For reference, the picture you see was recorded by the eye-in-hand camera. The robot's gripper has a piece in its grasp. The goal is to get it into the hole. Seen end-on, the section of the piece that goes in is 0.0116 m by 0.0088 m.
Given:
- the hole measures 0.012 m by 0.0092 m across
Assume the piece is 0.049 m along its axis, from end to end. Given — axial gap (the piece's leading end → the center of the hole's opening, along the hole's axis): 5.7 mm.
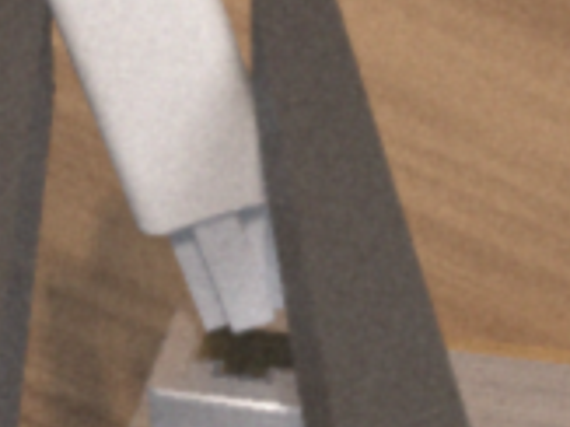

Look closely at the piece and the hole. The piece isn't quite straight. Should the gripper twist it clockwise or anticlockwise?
clockwise
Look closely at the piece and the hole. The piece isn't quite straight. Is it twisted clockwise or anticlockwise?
anticlockwise
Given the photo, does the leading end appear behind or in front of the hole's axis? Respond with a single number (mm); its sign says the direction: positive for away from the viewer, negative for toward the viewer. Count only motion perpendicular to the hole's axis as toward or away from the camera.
0.9
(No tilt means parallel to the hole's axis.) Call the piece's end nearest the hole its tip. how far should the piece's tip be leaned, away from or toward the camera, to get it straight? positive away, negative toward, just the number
+4°
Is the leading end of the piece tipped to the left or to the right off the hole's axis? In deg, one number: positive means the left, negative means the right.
-18
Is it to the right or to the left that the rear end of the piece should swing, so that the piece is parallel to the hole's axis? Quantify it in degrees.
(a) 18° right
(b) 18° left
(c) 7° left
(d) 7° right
a
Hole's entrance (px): (251, 346)
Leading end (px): (252, 302)
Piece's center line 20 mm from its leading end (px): (196, 157)
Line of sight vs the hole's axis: 53°
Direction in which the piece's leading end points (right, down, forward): [0.34, 0.89, 0.30]
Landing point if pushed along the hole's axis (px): (252, 342)
